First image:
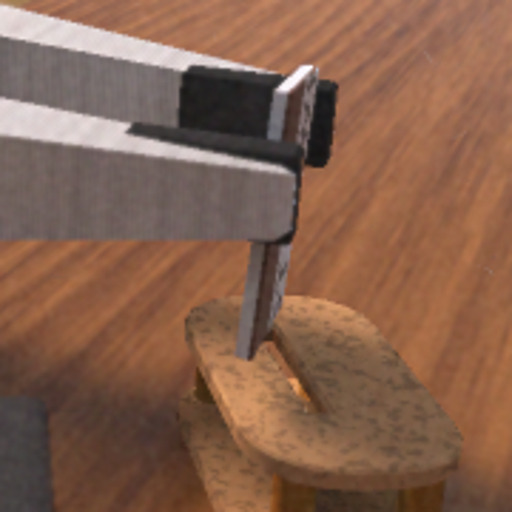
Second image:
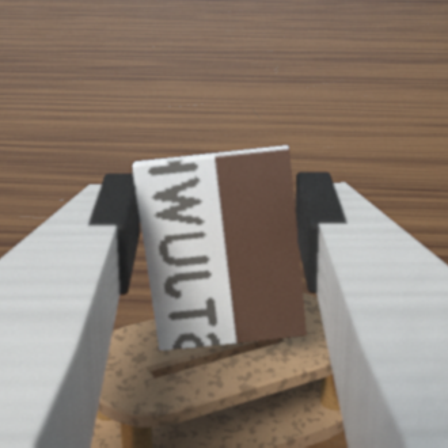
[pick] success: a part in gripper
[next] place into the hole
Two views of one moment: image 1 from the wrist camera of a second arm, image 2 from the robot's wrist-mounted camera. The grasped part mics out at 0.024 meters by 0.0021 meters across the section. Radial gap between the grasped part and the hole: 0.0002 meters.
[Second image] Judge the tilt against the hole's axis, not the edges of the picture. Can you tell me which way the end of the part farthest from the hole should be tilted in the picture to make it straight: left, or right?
Right
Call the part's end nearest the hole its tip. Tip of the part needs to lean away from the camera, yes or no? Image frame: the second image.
Yes
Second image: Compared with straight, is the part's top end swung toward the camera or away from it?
The top end is swung away from the camera.
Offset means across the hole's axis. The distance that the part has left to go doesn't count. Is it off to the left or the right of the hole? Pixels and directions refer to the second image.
right
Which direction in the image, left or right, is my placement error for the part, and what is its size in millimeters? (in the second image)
Right, 2.2 mm
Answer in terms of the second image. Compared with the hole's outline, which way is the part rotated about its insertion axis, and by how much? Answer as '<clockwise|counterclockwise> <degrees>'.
clockwise 25
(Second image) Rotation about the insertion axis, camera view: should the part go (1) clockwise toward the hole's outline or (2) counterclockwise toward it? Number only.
2
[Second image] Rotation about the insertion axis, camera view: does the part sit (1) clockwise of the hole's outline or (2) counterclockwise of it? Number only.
1
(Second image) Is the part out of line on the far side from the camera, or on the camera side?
On the camera side, 4.0 mm.
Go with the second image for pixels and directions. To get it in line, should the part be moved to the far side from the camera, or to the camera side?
To the far side from the camera, 4.0 mm.
